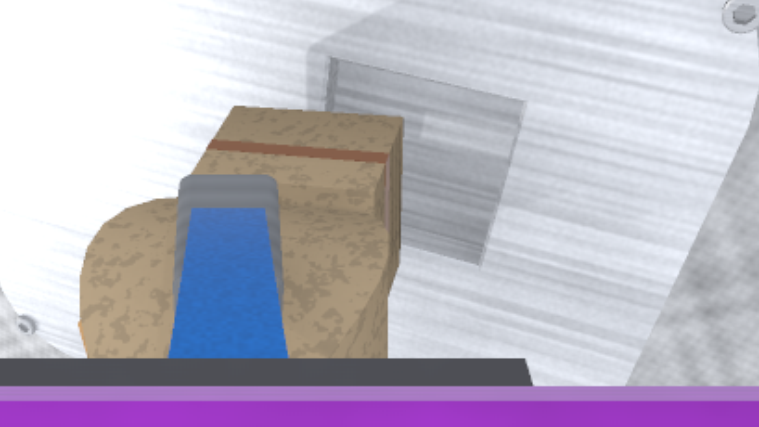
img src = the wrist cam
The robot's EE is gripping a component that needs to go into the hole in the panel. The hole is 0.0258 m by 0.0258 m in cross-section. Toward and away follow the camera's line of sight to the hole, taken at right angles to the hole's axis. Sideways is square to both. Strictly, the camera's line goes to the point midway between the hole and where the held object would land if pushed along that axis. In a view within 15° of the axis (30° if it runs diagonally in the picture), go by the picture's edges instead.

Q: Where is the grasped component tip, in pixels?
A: (321, 182)
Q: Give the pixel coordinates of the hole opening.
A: (406, 168)
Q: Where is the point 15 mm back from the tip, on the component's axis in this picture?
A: (292, 246)
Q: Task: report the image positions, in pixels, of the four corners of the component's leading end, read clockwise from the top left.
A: (240, 105), (400, 116), (397, 253), (254, 238)
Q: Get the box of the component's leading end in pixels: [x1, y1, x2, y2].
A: [240, 105, 400, 253]
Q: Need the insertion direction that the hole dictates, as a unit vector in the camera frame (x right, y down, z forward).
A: [0.40, -0.66, 0.64]
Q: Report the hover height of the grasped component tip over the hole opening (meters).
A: 0.0064 m
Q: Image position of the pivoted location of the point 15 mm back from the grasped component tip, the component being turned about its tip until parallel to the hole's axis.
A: (282, 241)
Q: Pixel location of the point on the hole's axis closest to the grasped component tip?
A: (393, 192)
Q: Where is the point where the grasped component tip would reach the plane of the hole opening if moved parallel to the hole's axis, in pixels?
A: (336, 159)
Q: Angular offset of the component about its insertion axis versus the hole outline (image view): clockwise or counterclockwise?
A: counterclockwise
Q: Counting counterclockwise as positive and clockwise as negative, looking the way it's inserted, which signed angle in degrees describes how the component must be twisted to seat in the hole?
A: -7.8°
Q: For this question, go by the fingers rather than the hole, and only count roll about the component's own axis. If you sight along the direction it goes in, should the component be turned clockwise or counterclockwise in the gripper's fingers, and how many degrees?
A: Clockwise, 6.6 degrees
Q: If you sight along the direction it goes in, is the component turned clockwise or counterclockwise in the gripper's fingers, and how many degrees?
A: Counterclockwise, 6.6 degrees
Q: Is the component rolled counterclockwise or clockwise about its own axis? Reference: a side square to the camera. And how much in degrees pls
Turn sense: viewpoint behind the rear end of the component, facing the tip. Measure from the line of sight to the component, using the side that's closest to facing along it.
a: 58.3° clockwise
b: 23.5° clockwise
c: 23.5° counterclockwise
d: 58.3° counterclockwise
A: c
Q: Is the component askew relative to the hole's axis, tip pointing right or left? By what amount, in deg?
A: Left, 5.0°
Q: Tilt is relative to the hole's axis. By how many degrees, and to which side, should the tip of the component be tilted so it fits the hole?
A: 5.0° to the right
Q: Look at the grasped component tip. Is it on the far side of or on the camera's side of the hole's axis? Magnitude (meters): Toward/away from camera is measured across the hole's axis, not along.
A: Far side, 0.0046 m
